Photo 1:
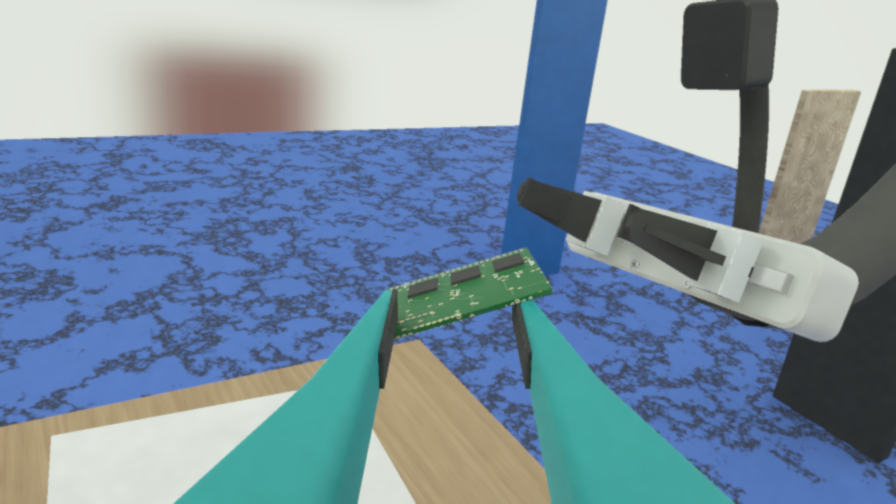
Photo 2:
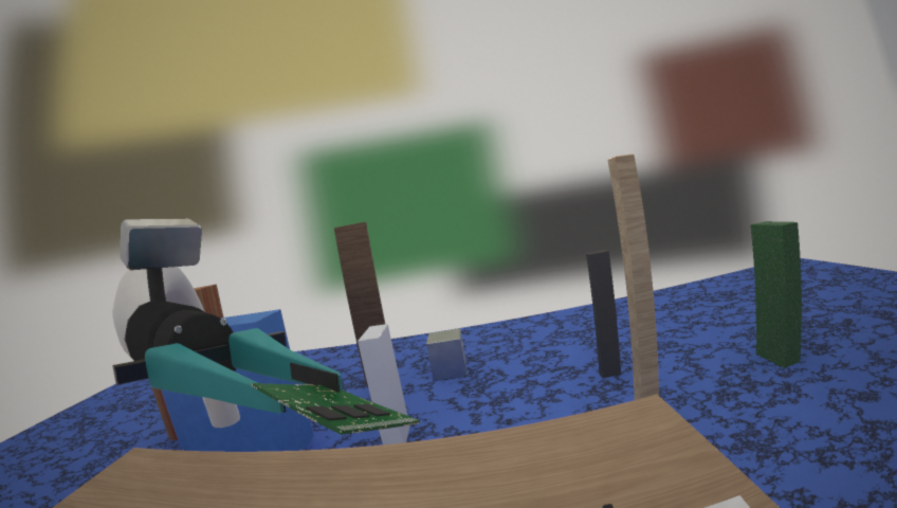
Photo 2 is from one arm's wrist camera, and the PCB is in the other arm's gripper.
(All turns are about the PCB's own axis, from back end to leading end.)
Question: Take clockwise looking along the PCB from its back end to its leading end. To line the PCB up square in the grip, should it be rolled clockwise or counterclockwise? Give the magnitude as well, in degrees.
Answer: 17.0° clockwise
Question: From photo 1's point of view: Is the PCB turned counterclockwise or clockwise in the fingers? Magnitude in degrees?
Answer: 17.0° counterclockwise
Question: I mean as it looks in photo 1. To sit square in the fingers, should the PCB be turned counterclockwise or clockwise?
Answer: Clockwise
